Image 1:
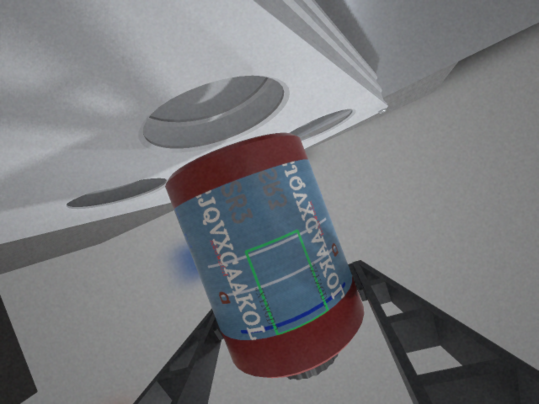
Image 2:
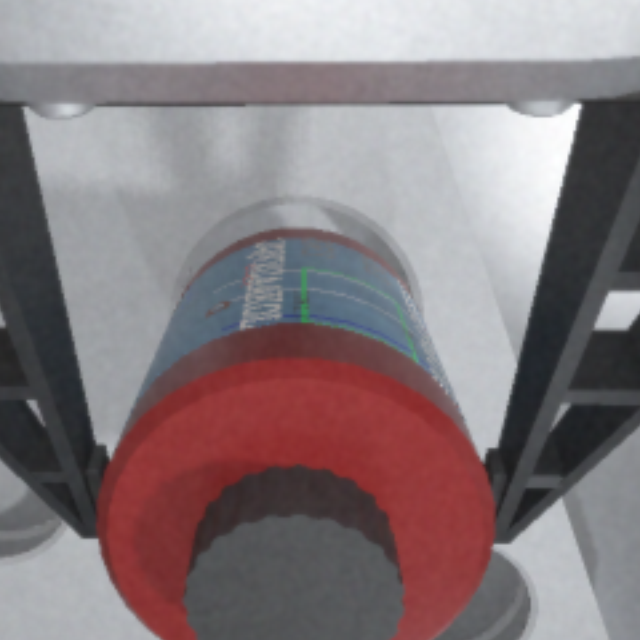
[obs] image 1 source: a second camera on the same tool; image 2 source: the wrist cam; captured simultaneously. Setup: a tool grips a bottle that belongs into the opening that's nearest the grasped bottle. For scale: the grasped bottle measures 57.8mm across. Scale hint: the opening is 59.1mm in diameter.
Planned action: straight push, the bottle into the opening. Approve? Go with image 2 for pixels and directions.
Yes. It's lined up and straight, so push it straight in.
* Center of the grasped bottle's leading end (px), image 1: (234, 161)
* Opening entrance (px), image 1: (219, 122)
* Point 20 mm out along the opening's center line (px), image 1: (236, 167)
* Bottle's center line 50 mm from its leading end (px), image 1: (276, 271)
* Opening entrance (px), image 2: (295, 329)
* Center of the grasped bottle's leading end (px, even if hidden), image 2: (295, 355)
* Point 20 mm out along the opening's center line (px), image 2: (295, 360)
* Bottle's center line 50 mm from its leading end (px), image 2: (294, 465)
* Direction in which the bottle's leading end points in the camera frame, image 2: [0.03, -0.52, 0.85]
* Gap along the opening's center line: 17.4 mm
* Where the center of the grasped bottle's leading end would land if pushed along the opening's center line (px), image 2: (295, 329)
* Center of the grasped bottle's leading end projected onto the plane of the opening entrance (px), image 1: (219, 122)
